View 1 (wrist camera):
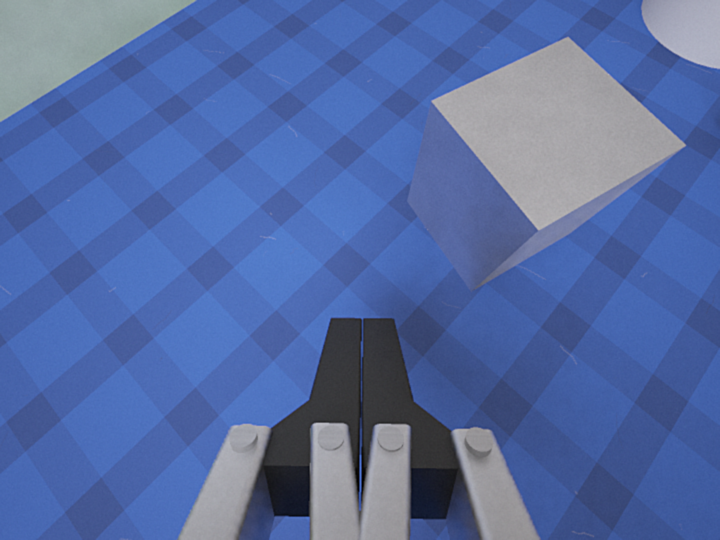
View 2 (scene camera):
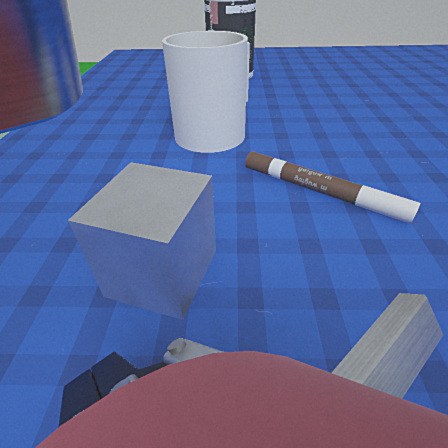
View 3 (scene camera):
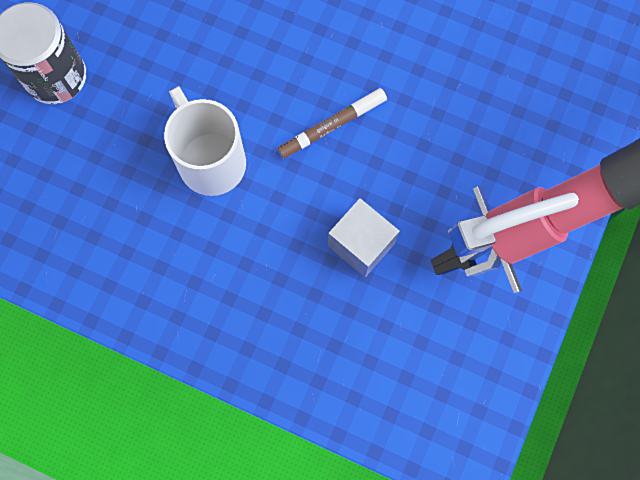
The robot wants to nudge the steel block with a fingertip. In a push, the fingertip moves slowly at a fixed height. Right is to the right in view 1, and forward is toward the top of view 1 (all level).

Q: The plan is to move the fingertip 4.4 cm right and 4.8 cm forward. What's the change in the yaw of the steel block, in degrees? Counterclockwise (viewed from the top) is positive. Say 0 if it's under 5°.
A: 0
